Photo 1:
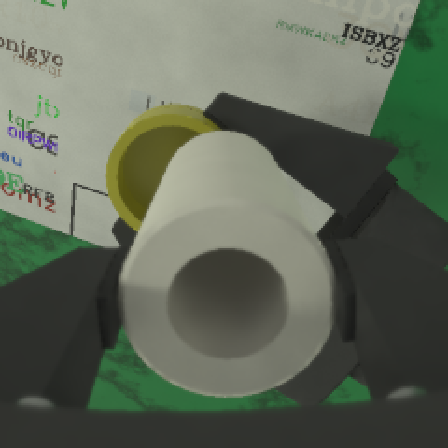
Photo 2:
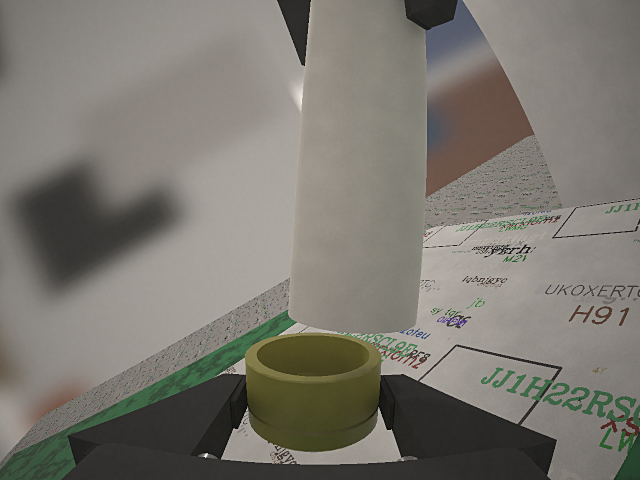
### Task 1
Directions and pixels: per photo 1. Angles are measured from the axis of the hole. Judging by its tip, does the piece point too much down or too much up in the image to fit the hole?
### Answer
down

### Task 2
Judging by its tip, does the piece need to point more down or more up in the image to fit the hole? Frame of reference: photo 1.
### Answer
up

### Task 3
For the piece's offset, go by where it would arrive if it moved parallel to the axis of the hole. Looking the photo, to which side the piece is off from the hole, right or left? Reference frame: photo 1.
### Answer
Right

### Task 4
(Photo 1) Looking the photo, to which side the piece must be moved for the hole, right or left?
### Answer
Left

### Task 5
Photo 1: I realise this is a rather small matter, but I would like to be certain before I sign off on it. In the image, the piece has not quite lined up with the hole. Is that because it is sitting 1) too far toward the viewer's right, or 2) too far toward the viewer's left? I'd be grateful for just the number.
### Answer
1

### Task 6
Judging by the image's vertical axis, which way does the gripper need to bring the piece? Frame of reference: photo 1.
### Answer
Down

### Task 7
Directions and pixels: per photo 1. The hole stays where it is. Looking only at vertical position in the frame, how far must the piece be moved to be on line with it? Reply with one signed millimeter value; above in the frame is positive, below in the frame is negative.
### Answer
-1 mm
